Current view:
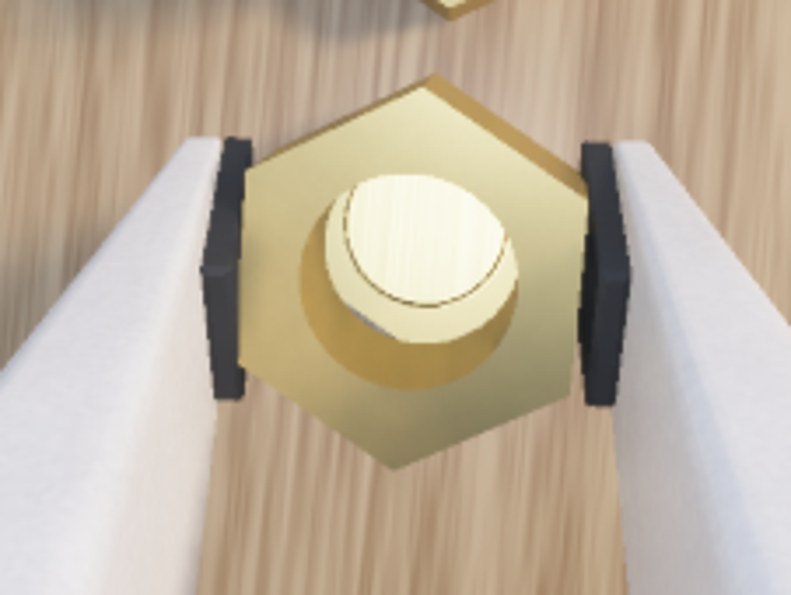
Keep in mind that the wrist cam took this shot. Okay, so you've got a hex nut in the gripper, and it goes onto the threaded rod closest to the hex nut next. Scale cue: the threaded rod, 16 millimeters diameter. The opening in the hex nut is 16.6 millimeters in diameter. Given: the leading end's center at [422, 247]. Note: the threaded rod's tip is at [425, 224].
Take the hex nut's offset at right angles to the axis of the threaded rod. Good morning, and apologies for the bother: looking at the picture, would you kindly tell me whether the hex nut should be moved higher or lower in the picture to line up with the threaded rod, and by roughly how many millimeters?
Higher, by 2 mm
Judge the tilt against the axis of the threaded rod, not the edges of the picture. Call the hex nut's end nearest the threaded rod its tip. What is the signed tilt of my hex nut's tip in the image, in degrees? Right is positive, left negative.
3°
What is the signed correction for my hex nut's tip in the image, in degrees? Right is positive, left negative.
-3°
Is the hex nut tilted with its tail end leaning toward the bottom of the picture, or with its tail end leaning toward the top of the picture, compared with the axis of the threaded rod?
Down
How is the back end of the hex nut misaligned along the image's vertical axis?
Tilted down
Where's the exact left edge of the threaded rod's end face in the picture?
[348, 224]
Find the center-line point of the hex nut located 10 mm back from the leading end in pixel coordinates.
[411, 272]
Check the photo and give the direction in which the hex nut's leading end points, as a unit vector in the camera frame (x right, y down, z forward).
[0.12, -0.13, 0.98]
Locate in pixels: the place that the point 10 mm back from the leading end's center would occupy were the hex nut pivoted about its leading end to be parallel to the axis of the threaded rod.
[419, 251]
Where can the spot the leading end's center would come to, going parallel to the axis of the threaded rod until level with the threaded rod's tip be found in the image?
[425, 243]
